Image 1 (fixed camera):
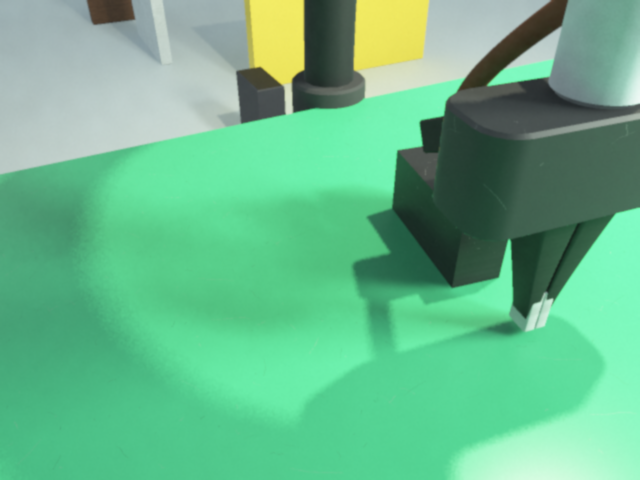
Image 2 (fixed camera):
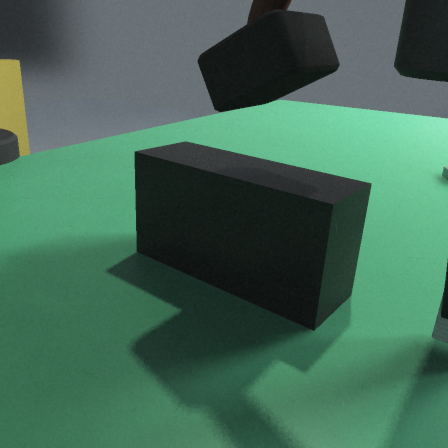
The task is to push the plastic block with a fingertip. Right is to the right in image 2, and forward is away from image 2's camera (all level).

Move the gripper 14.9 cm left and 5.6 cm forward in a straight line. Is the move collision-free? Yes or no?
No
